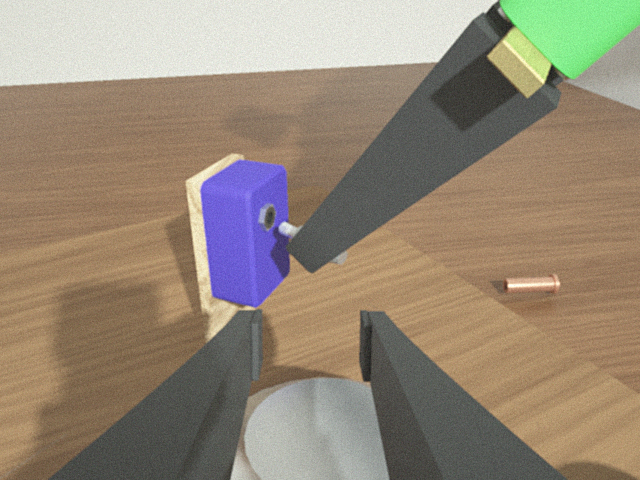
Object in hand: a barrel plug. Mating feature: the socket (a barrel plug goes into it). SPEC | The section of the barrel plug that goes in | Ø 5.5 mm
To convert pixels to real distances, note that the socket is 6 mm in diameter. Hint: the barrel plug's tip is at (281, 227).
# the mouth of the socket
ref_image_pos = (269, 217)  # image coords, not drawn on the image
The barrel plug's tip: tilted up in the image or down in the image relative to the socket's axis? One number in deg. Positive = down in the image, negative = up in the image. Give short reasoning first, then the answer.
Tip at (281, 227)
30 mm back along its center line: (332, 252)
If it were straight, that would be at (342, 238)
The difference has a component of 15.6 px down in the image
At about 2.29 px/mm, that's 15.6 / 2.29 = 6.8 mm
Its tail end leans asin(6.8 / 30) = 13° that way, so its tip points up in the image
Answer: -13
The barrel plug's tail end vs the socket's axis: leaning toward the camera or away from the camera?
Toward
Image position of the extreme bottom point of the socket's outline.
(268, 223)
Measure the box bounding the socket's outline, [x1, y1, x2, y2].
[266, 211, 272, 223]
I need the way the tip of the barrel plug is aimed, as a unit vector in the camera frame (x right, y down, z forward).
[-0.75, -0.38, 0.54]
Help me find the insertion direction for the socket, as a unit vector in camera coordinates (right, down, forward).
[-0.91, -0.17, 0.38]
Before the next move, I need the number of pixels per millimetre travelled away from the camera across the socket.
1.0
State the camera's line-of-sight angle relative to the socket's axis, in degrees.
64°
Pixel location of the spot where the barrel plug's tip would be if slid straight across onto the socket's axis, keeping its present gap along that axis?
(281, 219)
